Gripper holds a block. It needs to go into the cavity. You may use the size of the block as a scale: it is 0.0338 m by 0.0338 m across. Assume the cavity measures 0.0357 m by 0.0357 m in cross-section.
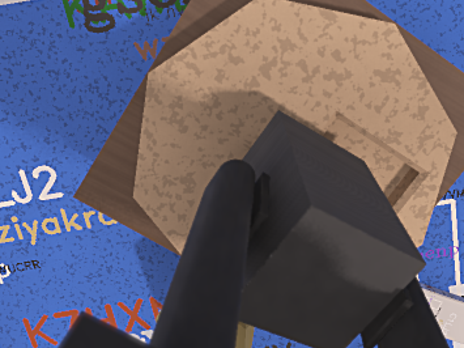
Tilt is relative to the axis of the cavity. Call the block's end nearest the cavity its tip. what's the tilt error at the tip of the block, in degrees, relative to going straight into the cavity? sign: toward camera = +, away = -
+13°
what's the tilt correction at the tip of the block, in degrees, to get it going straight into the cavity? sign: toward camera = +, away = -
-13°
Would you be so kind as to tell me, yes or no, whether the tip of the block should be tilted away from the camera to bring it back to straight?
Yes
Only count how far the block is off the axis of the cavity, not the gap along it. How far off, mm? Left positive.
16.9 mm
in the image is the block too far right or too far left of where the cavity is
too far left
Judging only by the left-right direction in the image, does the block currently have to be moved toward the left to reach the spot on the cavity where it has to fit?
No
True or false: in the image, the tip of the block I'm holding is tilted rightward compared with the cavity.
False
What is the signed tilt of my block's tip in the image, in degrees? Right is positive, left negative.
-3°
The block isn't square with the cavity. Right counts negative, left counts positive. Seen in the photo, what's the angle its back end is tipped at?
-3°
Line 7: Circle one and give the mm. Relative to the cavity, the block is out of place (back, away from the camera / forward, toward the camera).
Forward, toward the camera, 13.9 mm
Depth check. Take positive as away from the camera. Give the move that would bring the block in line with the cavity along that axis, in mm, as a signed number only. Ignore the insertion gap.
+13.9
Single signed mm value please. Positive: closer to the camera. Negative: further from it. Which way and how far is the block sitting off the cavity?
13.9
